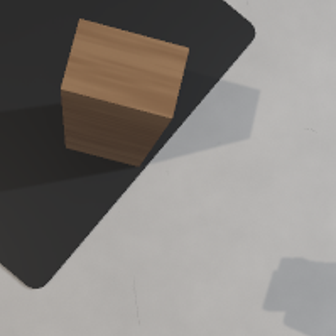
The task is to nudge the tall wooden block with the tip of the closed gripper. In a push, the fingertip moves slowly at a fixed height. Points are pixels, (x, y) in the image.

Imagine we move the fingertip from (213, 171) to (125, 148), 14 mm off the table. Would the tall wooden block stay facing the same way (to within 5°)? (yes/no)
no

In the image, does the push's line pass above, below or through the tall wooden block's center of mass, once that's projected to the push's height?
Below it

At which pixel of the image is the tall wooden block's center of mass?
(115, 107)
